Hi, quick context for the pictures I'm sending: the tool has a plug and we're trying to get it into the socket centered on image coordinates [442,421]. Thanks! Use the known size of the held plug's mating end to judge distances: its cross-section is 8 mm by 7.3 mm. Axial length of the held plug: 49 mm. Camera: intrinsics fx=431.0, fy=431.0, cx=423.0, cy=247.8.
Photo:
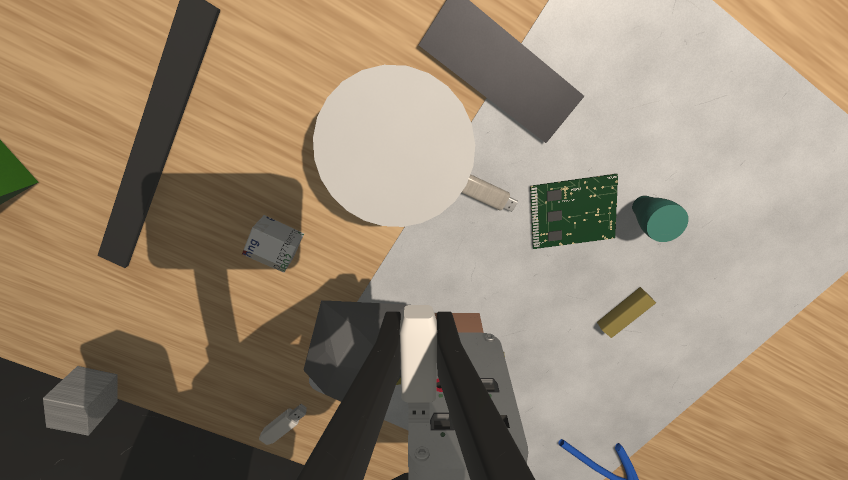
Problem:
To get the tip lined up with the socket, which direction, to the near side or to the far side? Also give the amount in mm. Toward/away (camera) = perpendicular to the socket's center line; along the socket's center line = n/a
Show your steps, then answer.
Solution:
Tip at [419, 415], socket at [442, 421]
Gap along the axis ≈ 8.2 mm
Pushed straight in, it lands at [419, 431]
Its miss has a component of 10.1 px to the near side
Scale that way ≈ 1.97 px/mm
Offset = 10.1 / 1.97 = 5.1 mm
Answer: 5.1 mm to the far side
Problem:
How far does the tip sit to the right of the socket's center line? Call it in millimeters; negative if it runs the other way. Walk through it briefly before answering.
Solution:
Tip at [419, 415], socket at [442, 421]
Gap along the axis ≈ 8.2 mm
Pushed straight in, it lands at [419, 431]
Its miss has a component of 22.8 px left
Scale that way ≈ 2.46 px/mm
Offset = 22.8 / 2.46 = 9.3 mm
Answer: -9.3
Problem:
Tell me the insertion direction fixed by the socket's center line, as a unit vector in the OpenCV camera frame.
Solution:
[0.00, 0.90, 0.43]
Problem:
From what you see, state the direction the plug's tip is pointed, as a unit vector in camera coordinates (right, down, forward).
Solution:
[0.00, 0.90, 0.43]
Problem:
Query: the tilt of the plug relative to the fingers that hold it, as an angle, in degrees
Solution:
90
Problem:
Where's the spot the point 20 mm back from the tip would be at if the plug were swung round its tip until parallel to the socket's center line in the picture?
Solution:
[418, 376]
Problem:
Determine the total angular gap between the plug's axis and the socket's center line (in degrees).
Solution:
0
